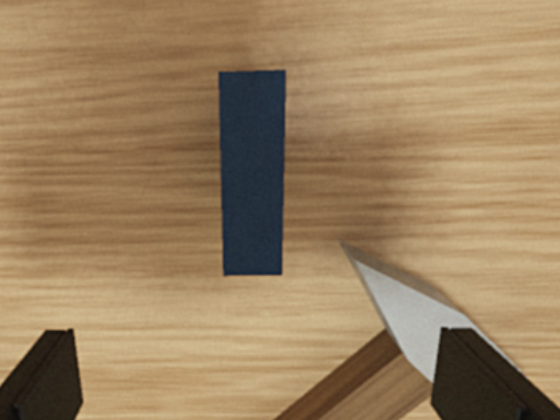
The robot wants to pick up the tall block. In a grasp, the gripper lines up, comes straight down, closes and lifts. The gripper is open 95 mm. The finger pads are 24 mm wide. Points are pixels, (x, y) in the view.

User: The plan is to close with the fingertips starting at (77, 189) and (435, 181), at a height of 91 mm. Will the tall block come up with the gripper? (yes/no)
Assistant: no
